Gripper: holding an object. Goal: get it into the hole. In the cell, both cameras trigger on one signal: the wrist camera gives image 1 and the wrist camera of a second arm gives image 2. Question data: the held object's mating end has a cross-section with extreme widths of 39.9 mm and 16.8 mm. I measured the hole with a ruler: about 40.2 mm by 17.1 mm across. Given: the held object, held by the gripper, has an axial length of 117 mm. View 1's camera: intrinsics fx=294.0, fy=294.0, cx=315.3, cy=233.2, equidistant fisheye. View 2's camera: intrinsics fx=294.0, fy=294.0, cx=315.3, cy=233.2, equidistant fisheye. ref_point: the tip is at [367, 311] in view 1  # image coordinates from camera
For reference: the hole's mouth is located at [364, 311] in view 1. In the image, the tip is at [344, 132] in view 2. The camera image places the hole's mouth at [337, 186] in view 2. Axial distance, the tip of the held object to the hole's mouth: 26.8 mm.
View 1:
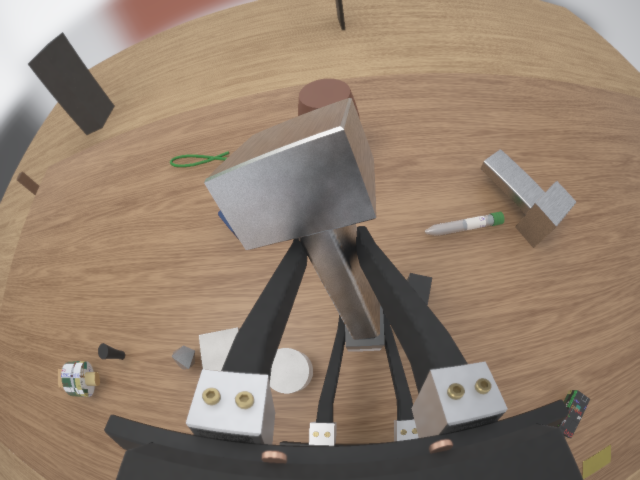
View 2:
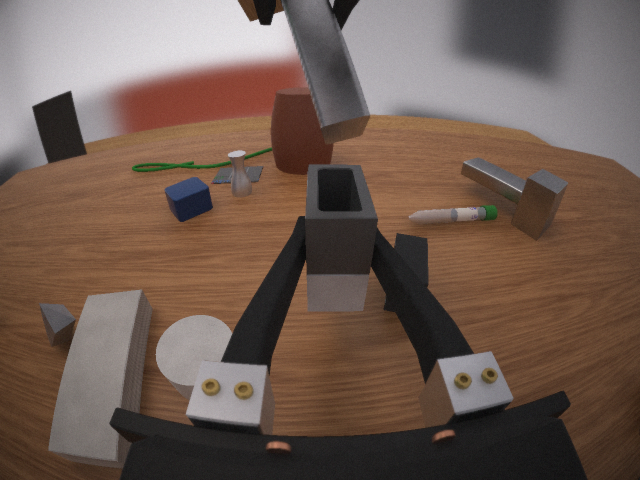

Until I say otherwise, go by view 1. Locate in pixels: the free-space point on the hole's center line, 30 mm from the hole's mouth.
[364, 301]
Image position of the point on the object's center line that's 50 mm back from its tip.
[340, 251]
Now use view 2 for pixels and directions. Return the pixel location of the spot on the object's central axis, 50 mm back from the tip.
[310, 25]
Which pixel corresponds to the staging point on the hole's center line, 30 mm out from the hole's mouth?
[340, 120]
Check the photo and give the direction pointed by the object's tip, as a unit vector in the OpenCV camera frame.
[0.27, 0.95, 0.13]
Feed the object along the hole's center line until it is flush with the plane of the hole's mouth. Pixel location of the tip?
[341, 193]
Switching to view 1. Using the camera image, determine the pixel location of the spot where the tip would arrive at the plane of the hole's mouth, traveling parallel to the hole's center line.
[366, 319]
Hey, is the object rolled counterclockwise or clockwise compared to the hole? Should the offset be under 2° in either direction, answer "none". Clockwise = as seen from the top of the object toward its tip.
none
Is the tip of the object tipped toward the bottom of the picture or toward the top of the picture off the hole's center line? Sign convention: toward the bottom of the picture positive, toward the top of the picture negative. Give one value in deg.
28
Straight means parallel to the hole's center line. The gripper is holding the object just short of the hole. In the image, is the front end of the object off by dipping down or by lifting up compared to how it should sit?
down
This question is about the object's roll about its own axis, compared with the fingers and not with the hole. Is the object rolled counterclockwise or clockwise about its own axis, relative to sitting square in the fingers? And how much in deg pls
clockwise, 10°
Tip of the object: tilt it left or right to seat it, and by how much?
Left by 15°
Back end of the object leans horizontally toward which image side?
Left
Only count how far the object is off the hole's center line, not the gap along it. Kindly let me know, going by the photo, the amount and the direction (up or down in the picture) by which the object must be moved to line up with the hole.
Up, 6 mm
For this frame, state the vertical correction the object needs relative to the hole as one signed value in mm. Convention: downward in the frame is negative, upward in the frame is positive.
+6 mm
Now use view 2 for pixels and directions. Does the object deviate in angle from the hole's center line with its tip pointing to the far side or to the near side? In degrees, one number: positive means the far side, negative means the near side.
-27
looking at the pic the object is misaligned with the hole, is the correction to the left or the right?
to the left
